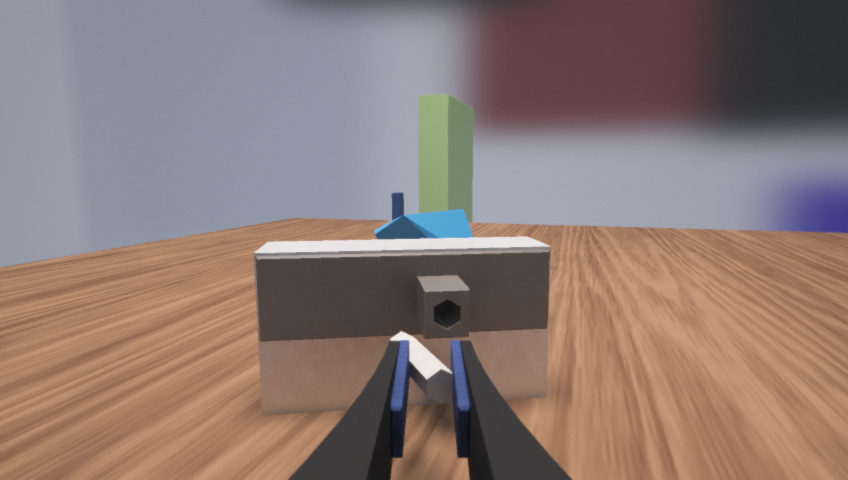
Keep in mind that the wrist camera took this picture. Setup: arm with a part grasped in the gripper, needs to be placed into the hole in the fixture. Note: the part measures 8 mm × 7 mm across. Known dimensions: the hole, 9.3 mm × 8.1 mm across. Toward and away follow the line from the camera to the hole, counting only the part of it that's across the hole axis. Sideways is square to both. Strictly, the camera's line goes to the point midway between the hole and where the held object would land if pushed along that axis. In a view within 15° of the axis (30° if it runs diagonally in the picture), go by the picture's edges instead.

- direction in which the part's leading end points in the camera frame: [-0.31, -0.08, 0.95]
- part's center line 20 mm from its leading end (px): x=422, y=366
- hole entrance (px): x=447, y=314
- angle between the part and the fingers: 19°
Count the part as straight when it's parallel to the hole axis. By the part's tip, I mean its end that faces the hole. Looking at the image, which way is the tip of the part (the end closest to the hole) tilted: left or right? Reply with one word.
left
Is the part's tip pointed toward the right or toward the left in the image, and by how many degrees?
Toward the left, 11°
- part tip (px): x=401, y=344
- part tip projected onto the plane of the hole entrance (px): x=400, y=337
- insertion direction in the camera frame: [-0.13, -0.14, 0.98]
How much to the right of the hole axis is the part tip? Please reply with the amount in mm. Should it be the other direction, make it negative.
-16
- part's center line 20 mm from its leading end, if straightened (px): x=407, y=371
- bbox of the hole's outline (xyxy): [434, 300, 460, 328]
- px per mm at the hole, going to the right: 3.3
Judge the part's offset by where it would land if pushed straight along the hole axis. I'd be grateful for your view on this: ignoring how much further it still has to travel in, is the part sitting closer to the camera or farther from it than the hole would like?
farther
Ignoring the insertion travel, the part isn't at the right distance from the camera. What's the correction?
Bring it closer to the camera.
